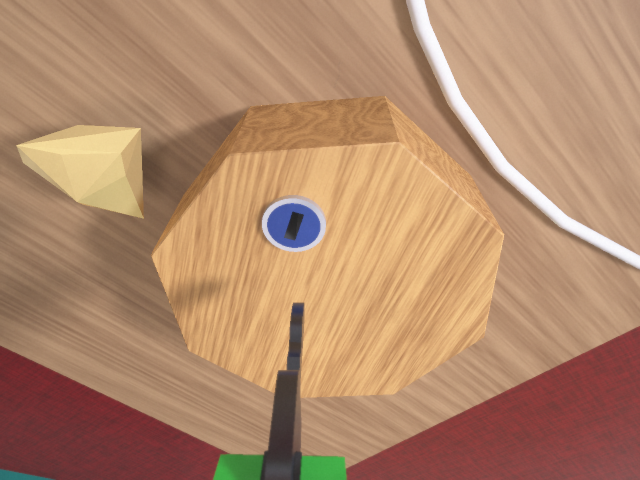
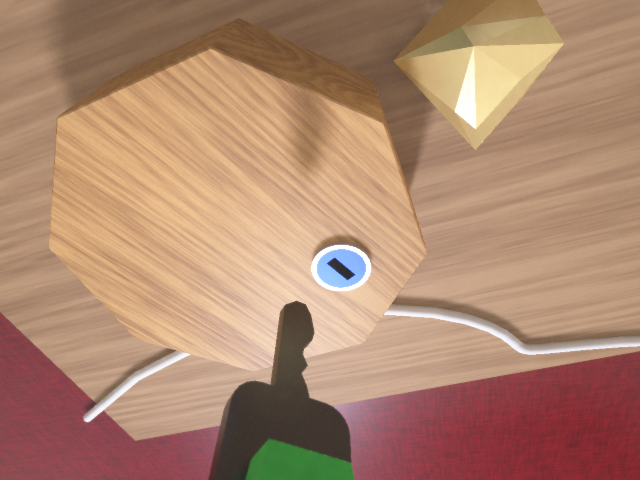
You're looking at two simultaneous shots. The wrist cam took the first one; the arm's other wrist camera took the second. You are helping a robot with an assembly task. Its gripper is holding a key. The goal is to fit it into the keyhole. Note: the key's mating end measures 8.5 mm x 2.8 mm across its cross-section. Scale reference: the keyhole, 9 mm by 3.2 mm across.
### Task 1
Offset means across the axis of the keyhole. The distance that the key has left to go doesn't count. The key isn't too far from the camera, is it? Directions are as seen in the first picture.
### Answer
Yes, it is.
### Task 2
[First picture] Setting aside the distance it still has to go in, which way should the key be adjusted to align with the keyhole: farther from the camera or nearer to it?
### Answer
Nearer
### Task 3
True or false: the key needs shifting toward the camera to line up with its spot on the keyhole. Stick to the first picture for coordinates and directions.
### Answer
True
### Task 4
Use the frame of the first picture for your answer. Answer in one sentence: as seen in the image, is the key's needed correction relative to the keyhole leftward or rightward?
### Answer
Its needed correction is leftward.
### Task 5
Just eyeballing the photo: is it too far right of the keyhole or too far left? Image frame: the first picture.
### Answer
It's too far right.
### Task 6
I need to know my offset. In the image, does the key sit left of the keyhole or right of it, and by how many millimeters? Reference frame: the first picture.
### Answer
Right of it, 3.4 mm
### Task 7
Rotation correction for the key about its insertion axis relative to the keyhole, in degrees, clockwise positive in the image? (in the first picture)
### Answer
+17
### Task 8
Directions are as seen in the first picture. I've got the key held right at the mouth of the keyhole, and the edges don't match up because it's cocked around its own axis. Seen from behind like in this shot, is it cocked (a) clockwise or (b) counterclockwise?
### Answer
b
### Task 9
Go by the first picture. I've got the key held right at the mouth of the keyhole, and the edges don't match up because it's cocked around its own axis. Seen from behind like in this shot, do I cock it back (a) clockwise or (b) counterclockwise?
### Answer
a
